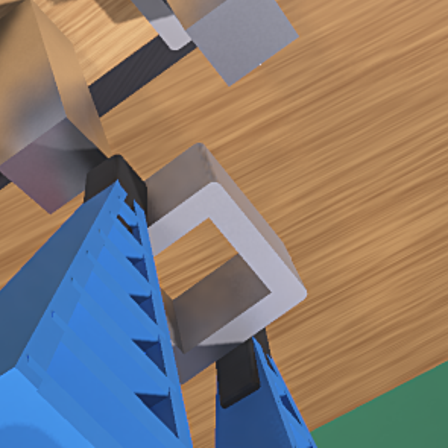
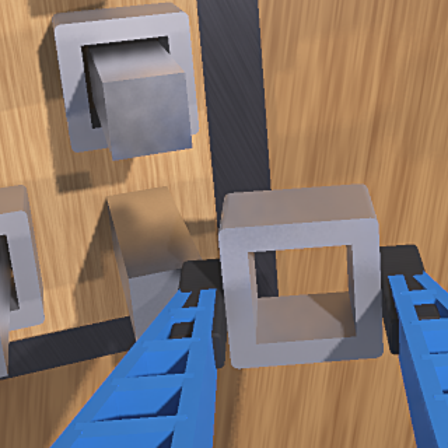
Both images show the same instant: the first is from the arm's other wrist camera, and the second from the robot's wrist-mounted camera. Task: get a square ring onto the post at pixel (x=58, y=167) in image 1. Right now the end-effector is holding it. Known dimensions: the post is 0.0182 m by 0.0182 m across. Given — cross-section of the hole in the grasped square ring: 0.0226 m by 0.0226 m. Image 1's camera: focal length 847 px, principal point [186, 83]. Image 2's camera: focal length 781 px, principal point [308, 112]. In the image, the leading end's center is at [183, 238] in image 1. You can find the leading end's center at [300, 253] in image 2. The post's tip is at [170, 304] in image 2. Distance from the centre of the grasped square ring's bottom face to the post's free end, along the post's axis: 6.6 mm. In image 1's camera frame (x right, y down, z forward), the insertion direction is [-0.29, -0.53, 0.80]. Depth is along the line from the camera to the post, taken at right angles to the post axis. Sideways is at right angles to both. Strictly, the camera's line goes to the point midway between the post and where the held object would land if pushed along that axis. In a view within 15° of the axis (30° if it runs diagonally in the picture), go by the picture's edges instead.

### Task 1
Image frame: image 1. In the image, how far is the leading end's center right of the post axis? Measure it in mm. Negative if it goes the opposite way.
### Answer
+20.4
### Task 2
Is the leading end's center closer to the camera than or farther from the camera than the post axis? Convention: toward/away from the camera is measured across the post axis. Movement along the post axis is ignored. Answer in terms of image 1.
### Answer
farther
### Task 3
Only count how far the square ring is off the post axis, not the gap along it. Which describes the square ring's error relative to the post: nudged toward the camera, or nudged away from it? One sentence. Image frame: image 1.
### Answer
It's nudged away from the camera.
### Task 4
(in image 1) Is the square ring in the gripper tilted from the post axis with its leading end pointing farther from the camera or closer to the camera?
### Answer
farther
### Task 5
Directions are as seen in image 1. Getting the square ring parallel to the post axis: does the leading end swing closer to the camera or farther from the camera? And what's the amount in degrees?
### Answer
closer, 16°
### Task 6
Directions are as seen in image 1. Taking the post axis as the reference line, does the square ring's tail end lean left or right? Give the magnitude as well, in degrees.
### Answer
left, 5°
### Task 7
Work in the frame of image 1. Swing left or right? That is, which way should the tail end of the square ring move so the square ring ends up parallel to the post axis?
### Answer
right
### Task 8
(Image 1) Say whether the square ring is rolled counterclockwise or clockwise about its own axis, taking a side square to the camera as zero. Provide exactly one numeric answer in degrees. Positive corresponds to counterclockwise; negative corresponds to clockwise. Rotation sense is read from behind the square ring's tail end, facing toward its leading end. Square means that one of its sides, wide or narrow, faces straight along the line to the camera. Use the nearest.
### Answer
+23
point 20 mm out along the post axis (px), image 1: [75, 230]
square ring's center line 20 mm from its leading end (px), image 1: [195, 286]
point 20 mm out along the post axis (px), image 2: [186, 348]
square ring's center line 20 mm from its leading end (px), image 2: [303, 294]
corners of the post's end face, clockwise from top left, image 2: [128, 278], [204, 263], [210, 328], [137, 345]
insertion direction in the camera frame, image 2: [-0.33, -0.26, 0.91]
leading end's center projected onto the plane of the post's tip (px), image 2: [291, 242]
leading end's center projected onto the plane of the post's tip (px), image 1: [175, 219]
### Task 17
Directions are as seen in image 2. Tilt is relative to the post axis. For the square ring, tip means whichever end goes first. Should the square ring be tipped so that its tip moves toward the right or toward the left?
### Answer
Its tip should move toward the left.
